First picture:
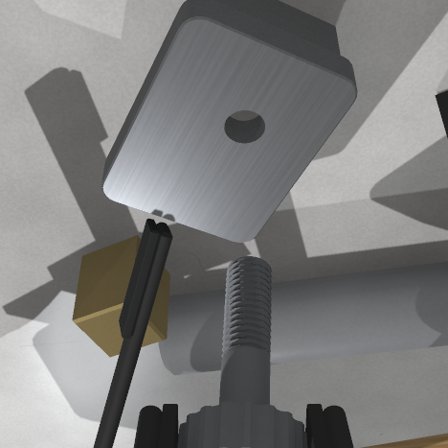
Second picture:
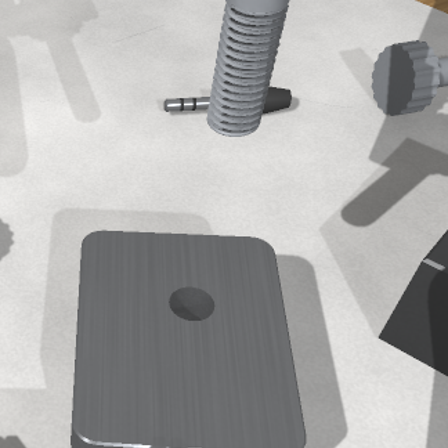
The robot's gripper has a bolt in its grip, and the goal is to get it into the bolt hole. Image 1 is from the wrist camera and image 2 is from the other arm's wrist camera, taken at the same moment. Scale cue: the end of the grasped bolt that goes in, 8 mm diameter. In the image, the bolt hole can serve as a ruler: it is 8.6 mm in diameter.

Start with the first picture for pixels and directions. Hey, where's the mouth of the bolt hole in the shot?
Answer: (244, 127)

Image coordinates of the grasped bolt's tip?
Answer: (249, 270)

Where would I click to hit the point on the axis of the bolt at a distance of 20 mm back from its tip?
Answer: (245, 364)

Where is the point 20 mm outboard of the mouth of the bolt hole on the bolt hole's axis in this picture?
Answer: (246, 192)

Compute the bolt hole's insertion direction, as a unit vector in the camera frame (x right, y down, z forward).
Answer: [0.00, -0.74, 0.67]

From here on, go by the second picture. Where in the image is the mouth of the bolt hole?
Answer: (191, 303)

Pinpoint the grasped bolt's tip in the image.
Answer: (233, 121)

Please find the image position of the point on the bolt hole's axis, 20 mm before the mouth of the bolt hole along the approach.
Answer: (210, 227)

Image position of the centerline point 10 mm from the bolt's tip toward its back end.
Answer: (245, 61)

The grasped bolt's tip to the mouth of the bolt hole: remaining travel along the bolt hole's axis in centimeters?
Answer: 4.09 cm

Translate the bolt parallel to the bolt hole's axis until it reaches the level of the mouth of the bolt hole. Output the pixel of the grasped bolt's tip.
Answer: (190, 301)

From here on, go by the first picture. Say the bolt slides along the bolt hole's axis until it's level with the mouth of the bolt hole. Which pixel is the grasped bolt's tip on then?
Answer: (245, 124)

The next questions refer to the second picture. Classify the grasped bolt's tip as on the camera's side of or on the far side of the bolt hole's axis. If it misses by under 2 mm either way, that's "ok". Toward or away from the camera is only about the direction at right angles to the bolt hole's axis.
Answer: ok

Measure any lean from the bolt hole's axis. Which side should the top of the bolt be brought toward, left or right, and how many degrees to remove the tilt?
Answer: Right, 2°

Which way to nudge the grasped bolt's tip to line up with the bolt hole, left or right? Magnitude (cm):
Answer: 0.04 cm right

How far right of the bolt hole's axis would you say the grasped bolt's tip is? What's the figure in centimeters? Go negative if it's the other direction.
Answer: -0.04

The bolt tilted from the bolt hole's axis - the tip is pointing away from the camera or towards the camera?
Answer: away

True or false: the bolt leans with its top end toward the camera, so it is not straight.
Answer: True
